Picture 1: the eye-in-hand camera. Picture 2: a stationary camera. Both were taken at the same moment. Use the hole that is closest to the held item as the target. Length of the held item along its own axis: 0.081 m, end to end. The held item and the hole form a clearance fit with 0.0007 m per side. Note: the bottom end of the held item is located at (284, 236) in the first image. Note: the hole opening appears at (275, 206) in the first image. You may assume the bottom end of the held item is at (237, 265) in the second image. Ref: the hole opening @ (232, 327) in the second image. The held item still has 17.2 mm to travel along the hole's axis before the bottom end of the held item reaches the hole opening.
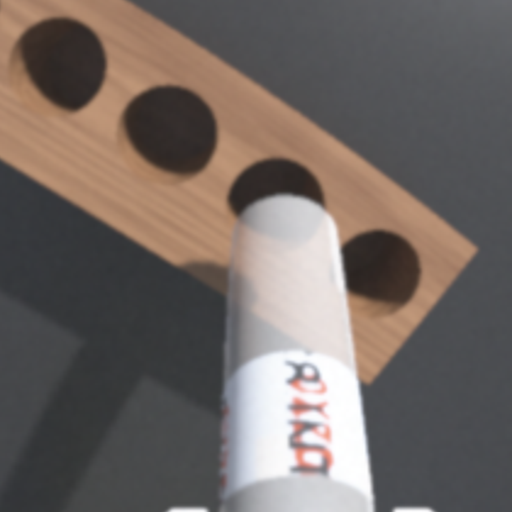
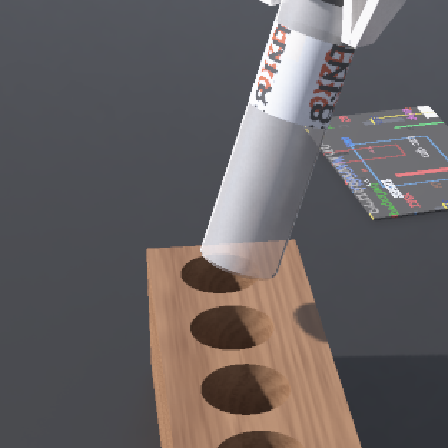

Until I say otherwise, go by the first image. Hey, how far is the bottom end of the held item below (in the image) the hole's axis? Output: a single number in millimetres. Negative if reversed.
2.2
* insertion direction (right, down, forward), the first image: [-0.10, -0.44, 0.89]
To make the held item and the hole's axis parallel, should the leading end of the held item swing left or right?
left
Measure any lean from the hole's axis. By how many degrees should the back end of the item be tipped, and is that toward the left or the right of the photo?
3°, toward the right.
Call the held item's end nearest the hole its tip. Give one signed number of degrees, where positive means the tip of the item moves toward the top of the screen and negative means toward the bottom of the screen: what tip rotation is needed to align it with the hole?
-22
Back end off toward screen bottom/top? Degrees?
Toward screen bottom, 22°
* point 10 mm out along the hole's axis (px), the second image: (231, 293)
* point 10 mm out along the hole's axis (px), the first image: (279, 217)
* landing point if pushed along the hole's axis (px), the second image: (237, 323)
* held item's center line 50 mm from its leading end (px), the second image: (302, 72)
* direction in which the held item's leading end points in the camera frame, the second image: [-0.31, 0.89, 0.33]
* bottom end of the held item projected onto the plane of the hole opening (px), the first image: (277, 216)
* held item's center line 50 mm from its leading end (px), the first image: (293, 455)
